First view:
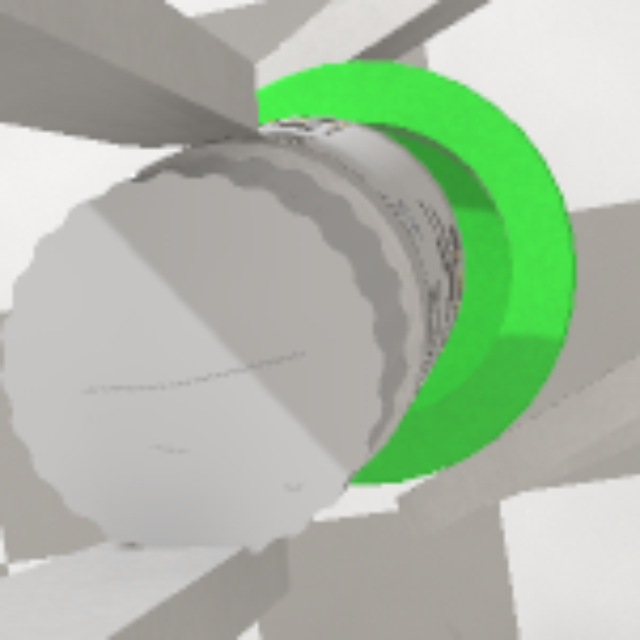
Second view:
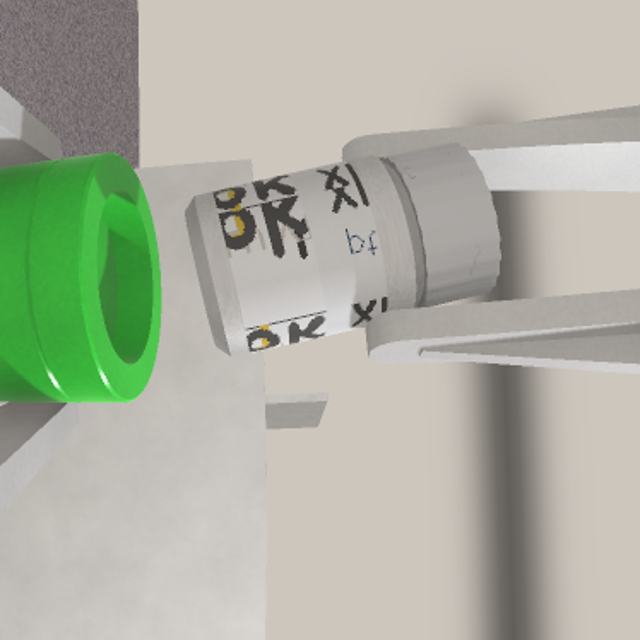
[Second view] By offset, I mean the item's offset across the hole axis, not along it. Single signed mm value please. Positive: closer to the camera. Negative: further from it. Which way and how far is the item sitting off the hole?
-3

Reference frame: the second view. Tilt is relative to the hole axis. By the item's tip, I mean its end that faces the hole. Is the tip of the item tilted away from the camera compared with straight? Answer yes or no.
no

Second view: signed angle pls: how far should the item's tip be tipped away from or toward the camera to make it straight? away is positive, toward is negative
+10°

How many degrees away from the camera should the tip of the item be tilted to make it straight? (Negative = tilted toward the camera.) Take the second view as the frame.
10°

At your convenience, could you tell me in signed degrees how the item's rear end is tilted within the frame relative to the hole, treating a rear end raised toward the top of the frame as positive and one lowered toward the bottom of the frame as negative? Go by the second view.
+9°

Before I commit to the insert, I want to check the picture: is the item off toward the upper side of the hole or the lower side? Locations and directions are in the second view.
It's off toward the lower side in the picture.
